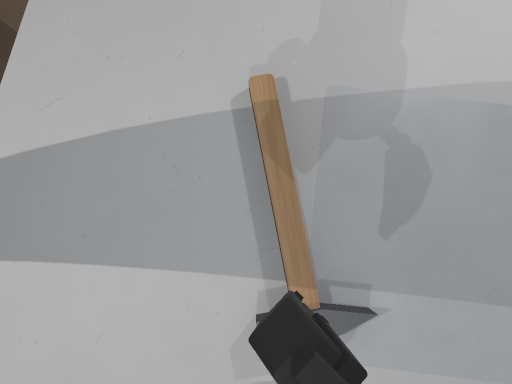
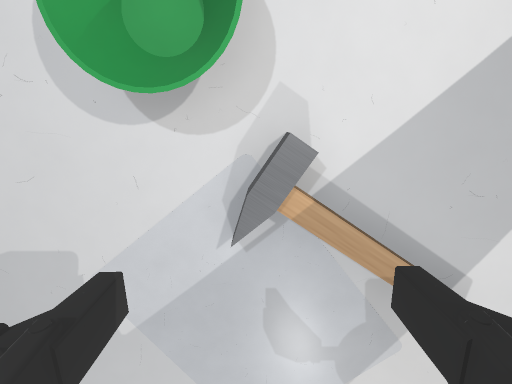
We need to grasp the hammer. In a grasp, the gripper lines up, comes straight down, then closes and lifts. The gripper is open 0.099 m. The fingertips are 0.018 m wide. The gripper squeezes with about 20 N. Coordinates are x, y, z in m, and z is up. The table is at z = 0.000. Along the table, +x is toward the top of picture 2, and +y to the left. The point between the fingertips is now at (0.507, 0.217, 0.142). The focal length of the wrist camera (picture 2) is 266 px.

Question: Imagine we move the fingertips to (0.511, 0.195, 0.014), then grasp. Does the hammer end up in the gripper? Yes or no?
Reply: Yes

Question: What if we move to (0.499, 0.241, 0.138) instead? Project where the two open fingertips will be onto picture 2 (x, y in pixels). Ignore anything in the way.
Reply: (72, 302) and (322, 298)

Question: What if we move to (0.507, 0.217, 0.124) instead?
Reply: (145, 266) and (371, 261)

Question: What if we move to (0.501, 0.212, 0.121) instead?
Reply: (160, 274) and (378, 270)
